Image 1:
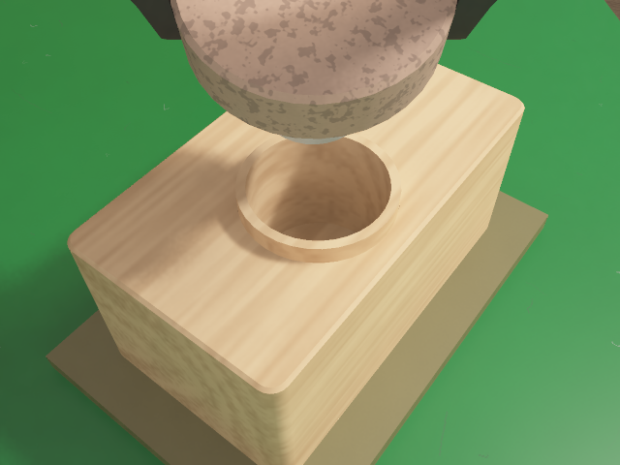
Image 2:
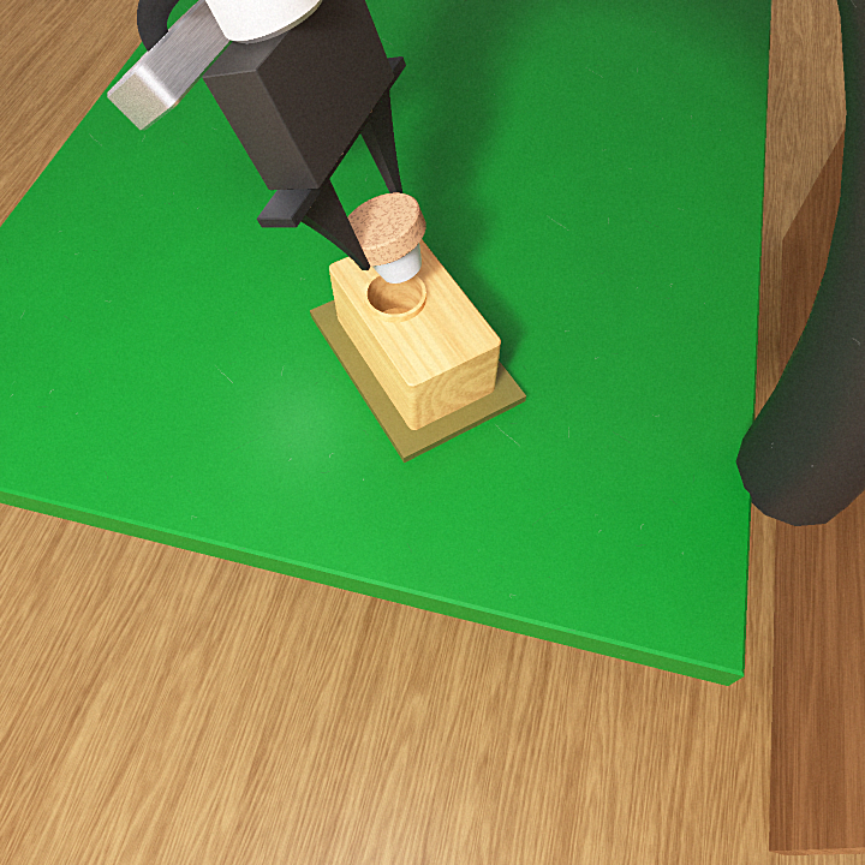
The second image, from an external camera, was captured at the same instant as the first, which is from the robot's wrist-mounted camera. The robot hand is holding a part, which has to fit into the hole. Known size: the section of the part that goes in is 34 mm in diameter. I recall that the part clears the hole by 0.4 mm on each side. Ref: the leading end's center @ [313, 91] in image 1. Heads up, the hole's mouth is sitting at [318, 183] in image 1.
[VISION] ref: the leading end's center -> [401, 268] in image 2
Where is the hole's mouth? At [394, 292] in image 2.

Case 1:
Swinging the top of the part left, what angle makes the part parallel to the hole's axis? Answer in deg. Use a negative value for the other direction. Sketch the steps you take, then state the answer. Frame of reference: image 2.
Leading end at [401, 268]
30 mm back along its center line: [383, 228]
If it were straight, that would be at [399, 231]
The difference has a component of 16.6 px left
At about 1.77 px/mm, that's 16.6 / 1.77 = 9.4 mm
Its top leans asin(9.4 / 30) = 18° that way, so its leading end points right
Answer: -18

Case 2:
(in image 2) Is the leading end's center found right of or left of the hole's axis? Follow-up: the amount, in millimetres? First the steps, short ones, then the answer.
Leading end at [401, 268], hole at [394, 292]
Gap along the axis ≈ 23.3 mm
Pushed straight in, it lands at [403, 294]
Its miss has a component of 8.5 px right
Scale that way ≈ 1.6 px/mm
Offset = 8.5 / 1.6 = 5.3 mm
Answer: 5.3 mm right

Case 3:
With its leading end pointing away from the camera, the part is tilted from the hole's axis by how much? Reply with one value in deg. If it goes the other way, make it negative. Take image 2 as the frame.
-8

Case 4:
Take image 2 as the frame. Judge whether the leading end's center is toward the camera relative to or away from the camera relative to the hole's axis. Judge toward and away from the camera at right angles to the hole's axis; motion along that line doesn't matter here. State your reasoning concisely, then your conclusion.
Image 2: leading end at [401, 268], hole at [394, 292]
Image 1: leading end at [313, 91], hole at [318, 183]
Let g be the gap along the axis, d the offset away from image 2's camera, and s the offset to the right in image 2
s ≈ 5.3 mm
In image 2 it looks 14.2 mm out along the axis: 0.66 g + 0.75 d - 0.01 s = 14.2
In image 1 it looks 19.9 mm out along the axis: 0.68 g - 0.32 d + 0.66 s = 19.9
Solving: g = 23.4 mm, d = -1.6 mm
Answer: Toward
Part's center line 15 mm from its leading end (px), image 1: [313, 50]
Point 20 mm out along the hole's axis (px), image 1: [317, 119]
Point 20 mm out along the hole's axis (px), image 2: [393, 270]
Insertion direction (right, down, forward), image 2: [0.00, 0.51, 0.86]
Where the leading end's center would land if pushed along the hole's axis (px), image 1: [314, 167]

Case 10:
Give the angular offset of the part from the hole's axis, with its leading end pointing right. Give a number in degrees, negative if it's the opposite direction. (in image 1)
-1

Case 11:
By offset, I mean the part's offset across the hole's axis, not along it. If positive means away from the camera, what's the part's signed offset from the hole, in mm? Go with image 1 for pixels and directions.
+5.4 mm
